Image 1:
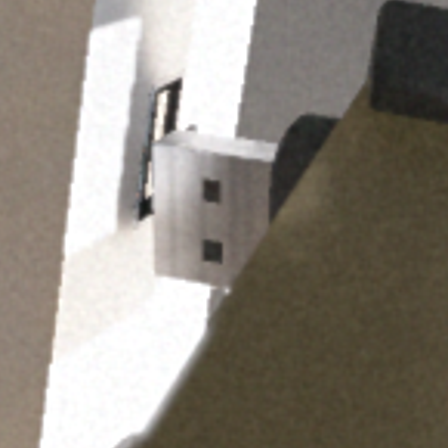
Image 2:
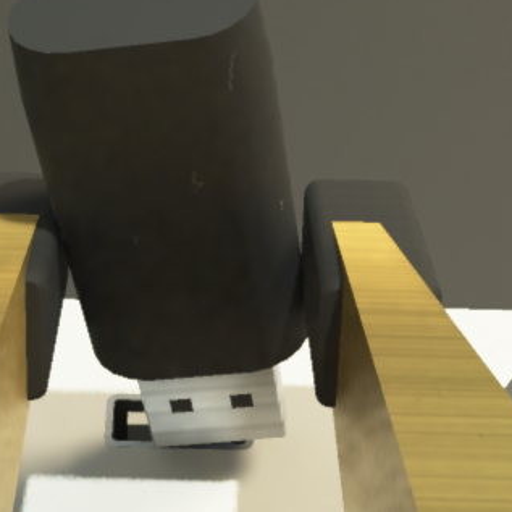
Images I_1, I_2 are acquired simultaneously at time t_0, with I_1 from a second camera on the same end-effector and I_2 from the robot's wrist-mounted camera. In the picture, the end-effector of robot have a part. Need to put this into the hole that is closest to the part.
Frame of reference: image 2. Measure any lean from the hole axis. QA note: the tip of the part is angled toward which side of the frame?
Right
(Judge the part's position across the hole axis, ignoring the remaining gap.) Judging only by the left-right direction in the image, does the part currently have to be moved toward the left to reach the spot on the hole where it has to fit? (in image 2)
Yes
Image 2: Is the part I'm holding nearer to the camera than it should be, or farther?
It's nearer than it should be.
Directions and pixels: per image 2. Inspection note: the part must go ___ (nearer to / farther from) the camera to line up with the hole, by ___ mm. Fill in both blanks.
Farther from, 2 mm
